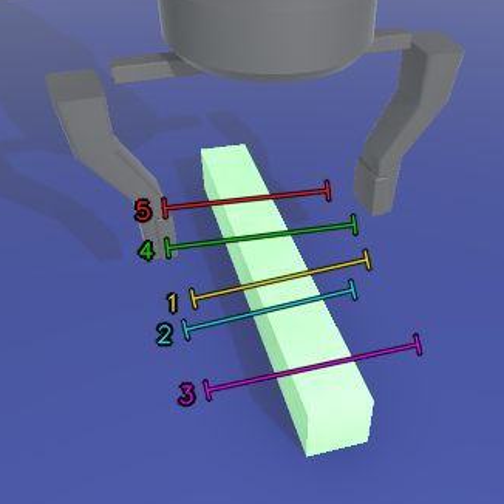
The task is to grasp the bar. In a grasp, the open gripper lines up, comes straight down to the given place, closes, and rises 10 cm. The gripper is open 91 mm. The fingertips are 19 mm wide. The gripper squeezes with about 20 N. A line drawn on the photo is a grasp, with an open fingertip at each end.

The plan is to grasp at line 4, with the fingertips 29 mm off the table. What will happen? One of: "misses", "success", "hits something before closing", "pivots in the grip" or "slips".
misses
